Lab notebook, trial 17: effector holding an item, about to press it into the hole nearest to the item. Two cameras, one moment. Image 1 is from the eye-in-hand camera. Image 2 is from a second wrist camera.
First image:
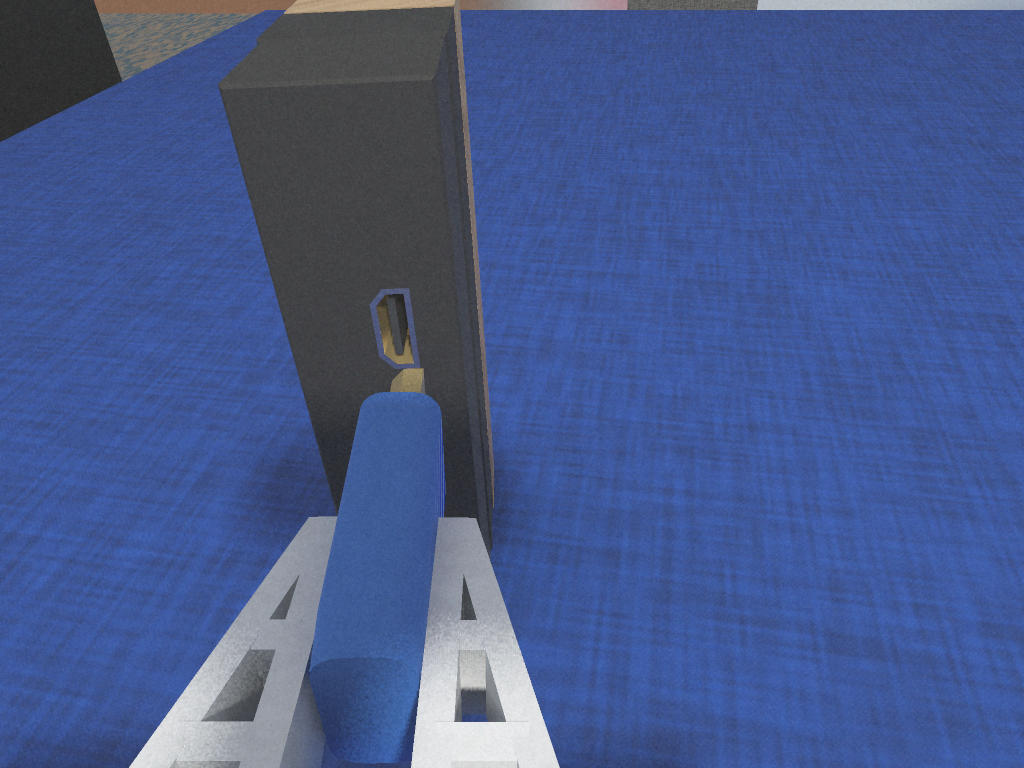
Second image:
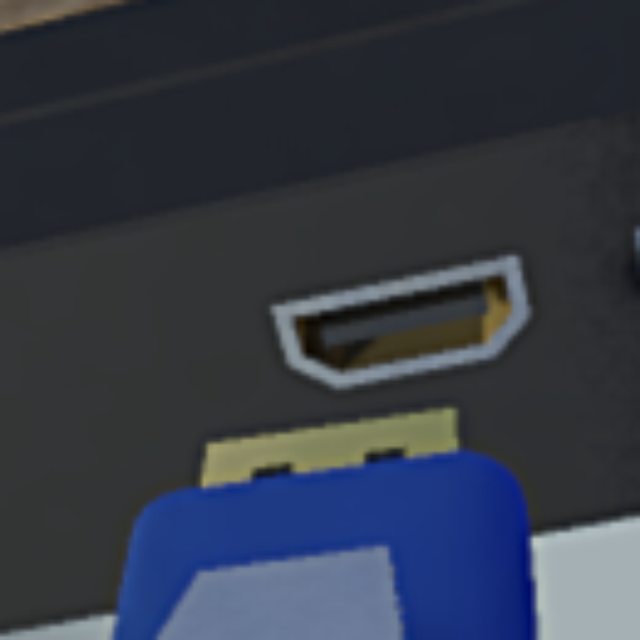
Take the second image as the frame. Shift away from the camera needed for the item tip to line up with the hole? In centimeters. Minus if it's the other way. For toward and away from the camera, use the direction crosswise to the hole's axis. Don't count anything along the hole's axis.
0.45

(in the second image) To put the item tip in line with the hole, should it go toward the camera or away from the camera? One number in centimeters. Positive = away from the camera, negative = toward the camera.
0.45

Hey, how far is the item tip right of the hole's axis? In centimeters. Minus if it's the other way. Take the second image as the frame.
-0.38

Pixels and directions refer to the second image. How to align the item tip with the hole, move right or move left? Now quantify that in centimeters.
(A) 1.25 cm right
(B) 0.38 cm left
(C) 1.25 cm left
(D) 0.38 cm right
D
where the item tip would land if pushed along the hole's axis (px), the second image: (349, 263)
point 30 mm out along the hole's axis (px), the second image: (402, 591)
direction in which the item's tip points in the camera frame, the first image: [-0.03, -0.62, 0.79]
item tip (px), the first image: (410, 406)
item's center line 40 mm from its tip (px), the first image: (378, 660)
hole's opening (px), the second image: (404, 327)

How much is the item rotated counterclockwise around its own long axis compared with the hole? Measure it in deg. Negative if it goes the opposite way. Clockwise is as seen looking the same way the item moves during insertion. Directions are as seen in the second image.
-3.1

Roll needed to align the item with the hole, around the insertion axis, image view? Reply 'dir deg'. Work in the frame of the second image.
ccw 3.1
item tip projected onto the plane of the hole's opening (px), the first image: (424, 316)
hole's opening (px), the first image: (394, 330)
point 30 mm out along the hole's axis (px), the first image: (370, 450)
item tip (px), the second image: (338, 458)

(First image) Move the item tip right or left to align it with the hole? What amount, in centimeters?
left, 0.45 cm

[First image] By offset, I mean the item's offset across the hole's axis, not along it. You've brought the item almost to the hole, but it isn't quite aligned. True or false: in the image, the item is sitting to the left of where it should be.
False

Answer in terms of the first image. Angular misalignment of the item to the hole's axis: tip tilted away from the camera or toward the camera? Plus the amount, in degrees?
away, 0.3 degrees
